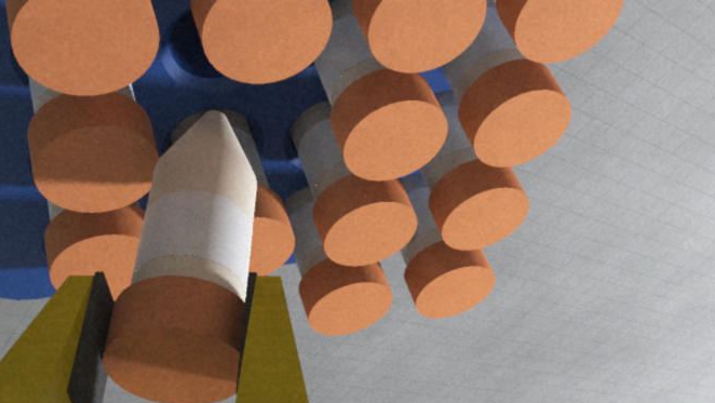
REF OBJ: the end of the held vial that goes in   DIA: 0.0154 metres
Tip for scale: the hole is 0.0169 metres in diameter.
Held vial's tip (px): (215, 119)
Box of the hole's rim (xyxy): [171, 7, 266, 84]
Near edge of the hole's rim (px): (207, 9)
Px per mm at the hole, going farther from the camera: 4.5
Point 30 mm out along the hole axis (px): (260, 170)
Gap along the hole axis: 19 mm
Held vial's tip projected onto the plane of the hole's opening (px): (191, 42)

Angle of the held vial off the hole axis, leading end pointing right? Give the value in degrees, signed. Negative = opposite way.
17

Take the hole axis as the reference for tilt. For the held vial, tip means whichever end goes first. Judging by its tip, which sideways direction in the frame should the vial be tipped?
Left

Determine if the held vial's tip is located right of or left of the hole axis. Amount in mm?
Left, 4 mm

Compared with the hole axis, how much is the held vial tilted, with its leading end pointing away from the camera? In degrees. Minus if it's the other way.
6

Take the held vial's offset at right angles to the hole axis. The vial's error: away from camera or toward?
Toward the camera.

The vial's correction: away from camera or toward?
Away from the camera.
